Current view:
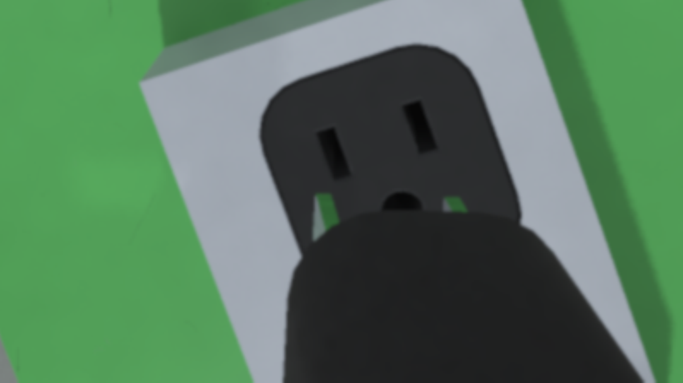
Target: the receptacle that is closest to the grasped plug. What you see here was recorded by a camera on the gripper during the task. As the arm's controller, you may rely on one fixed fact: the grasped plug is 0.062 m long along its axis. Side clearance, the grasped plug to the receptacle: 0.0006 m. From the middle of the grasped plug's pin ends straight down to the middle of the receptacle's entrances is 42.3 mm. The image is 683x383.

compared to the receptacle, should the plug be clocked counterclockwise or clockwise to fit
counterclockwise

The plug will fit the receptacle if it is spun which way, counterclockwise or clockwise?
counterclockwise

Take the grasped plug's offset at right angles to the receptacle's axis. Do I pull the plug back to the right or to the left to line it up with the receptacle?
right

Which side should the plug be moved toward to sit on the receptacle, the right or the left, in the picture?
right

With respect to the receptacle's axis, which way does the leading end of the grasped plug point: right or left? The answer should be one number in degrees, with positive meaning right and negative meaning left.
-8

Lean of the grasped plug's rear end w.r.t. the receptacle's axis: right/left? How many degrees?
8° right

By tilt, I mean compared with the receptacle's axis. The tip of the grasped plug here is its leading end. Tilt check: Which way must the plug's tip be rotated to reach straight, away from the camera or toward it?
The tip must be rotated 5° away from the camera.

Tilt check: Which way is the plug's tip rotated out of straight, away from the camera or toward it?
The tip is rotated 5° toward the camera.

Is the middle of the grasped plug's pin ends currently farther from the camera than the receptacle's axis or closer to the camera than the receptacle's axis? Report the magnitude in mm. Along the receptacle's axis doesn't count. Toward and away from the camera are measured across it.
6.1 mm closer

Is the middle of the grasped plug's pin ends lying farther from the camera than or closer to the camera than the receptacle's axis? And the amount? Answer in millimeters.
6.1 mm closer
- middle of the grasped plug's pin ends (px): (381, 270)
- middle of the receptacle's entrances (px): (388, 174)
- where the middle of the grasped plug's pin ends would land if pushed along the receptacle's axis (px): (370, 133)
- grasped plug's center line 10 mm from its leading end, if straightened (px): (385, 320)
